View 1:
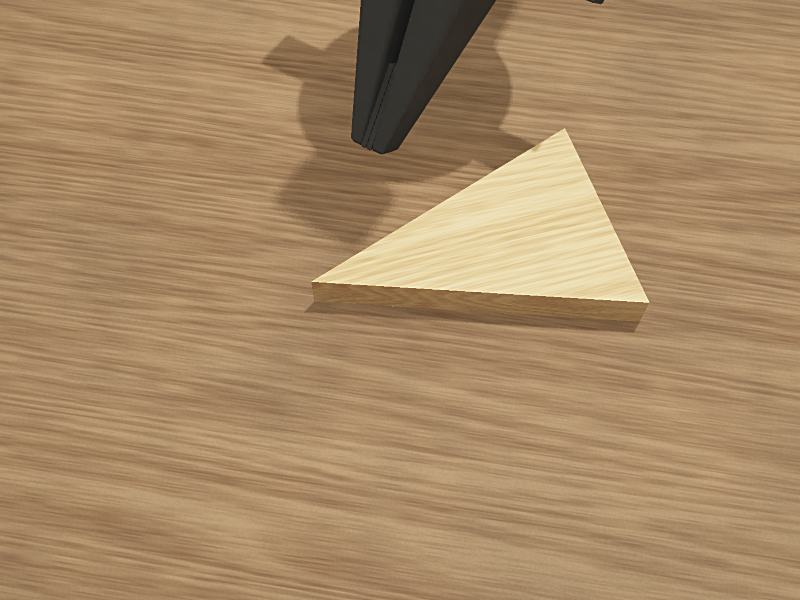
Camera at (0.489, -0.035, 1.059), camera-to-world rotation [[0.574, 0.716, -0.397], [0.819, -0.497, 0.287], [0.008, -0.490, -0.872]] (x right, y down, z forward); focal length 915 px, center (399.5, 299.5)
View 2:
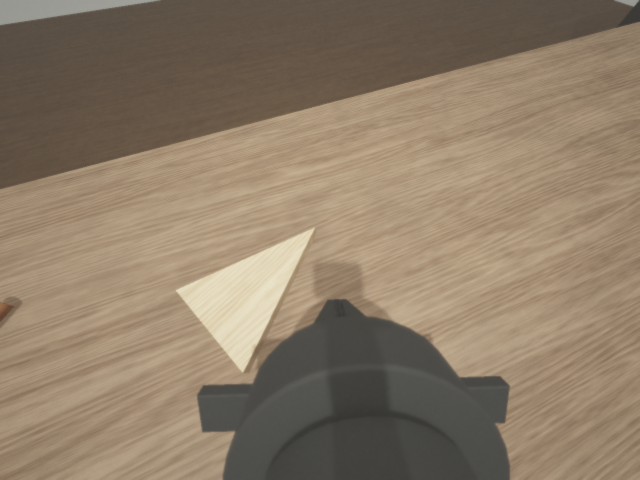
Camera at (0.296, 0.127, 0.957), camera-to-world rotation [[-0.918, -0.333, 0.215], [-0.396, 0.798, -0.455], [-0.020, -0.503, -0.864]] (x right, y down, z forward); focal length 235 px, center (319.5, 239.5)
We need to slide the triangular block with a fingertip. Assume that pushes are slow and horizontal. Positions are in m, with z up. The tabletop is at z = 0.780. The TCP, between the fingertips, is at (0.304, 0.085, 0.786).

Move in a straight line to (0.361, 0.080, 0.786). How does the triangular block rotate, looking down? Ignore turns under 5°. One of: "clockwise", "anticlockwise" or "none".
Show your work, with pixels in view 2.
The push goes from (337, 308) to (271, 274).
In view 2, it goes mostly left.
The center of mass is at (250, 292).
The push's line passes above the center of mass.
Pushing left, above the center of mass, turns it counterclockwise.
Answer: anticlockwise

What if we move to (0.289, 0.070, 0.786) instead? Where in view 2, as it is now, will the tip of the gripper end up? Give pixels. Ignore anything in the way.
(363, 298)

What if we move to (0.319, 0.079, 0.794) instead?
(321, 290)

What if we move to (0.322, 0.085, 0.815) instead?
(313, 286)
